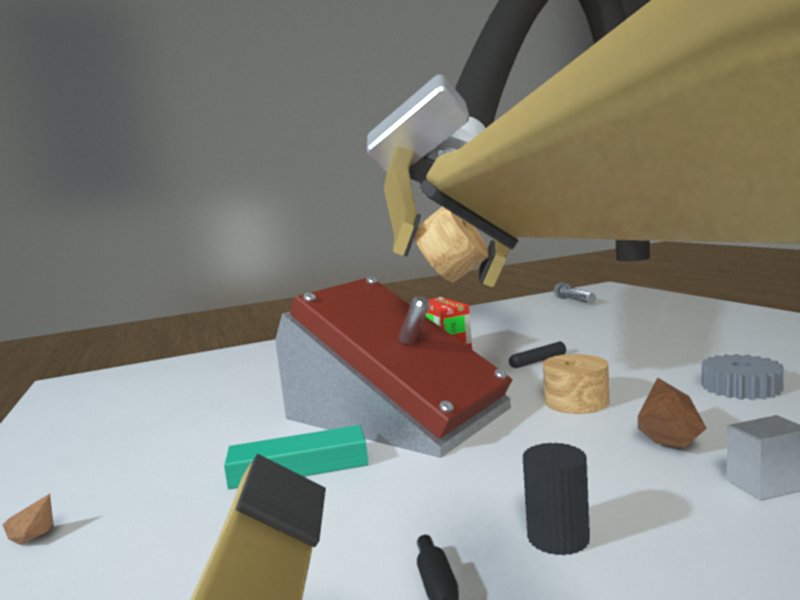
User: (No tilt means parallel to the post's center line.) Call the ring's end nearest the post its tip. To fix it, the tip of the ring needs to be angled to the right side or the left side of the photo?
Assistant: It needs to be angled to the right side.
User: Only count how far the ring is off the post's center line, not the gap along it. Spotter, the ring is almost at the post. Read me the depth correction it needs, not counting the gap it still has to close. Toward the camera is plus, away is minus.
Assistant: +12.4 mm
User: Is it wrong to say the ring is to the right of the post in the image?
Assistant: Yes
